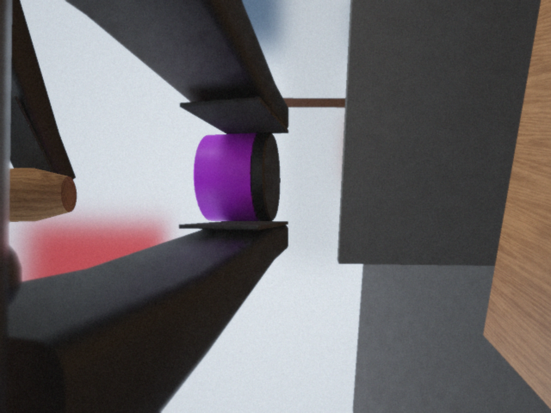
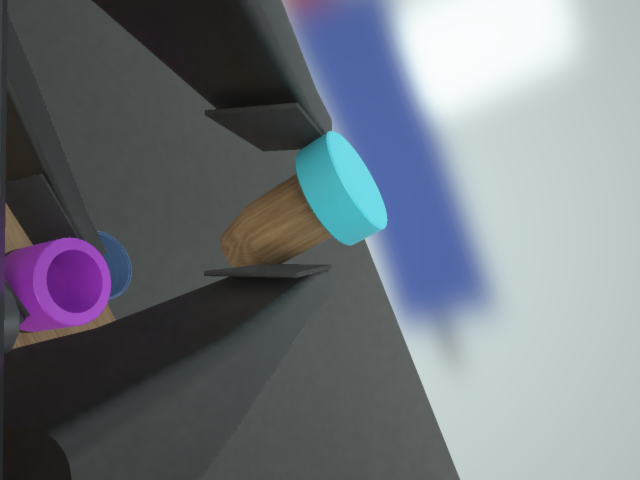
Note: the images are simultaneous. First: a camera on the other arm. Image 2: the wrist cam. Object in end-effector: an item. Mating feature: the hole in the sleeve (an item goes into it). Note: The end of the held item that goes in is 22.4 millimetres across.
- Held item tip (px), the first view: [69, 194]
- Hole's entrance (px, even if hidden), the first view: [210, 178]
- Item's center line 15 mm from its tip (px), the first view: [31, 194]
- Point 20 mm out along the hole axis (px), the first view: [162, 178]
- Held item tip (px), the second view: [236, 250]
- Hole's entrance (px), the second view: [76, 281]
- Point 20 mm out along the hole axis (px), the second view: [119, 272]
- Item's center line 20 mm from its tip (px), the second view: [282, 224]
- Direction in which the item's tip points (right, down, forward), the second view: [-0.81, 0.44, 0.39]
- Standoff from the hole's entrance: 64 mm
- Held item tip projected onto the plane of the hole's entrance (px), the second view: [90, 278]
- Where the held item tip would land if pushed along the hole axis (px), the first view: [212, 193]
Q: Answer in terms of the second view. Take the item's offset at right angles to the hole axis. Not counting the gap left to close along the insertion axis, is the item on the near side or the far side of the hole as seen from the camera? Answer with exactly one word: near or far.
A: far
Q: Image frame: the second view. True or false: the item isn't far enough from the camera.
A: False
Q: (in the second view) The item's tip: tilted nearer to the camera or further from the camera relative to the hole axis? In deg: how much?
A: Further, 7 degrees
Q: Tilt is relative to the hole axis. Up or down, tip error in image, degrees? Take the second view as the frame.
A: Down 16°
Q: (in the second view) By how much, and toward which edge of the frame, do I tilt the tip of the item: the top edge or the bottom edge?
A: 16° toward the top edge
